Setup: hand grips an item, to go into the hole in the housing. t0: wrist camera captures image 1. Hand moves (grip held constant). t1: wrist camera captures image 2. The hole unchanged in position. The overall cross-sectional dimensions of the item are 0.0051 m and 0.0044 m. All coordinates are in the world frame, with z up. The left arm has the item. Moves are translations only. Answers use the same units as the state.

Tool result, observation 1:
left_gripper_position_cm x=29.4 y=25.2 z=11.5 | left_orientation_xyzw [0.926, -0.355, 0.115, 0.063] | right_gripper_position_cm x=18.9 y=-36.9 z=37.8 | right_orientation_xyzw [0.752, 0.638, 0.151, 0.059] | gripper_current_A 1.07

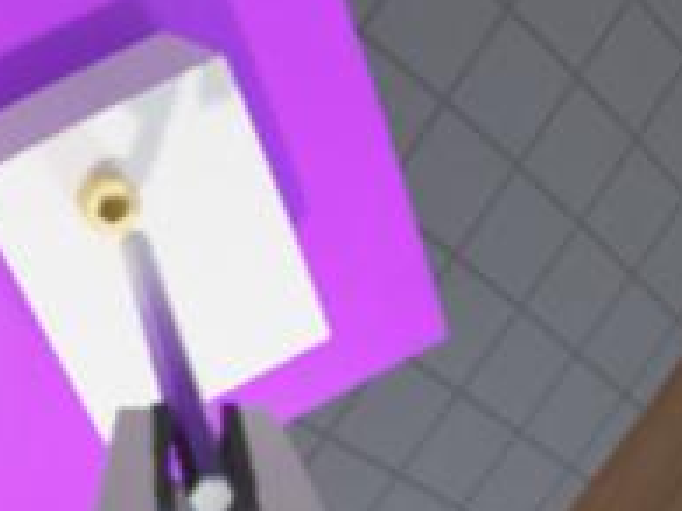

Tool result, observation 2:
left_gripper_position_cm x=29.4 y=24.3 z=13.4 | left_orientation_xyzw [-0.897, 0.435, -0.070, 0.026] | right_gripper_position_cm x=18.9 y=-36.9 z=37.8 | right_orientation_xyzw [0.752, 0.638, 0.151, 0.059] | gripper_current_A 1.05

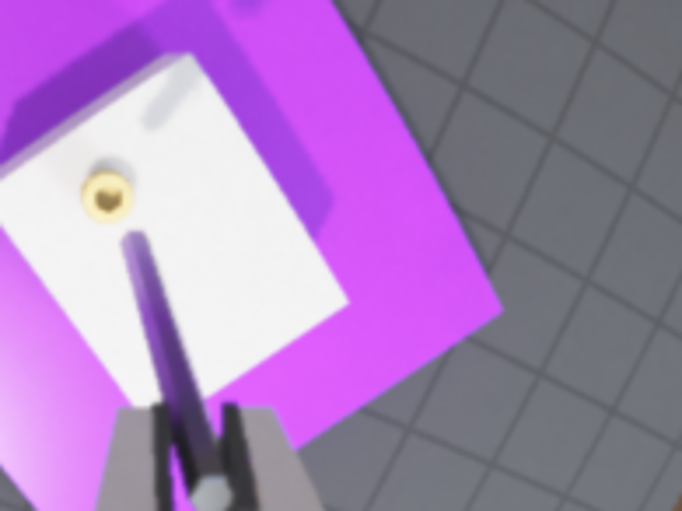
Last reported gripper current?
1.05 A
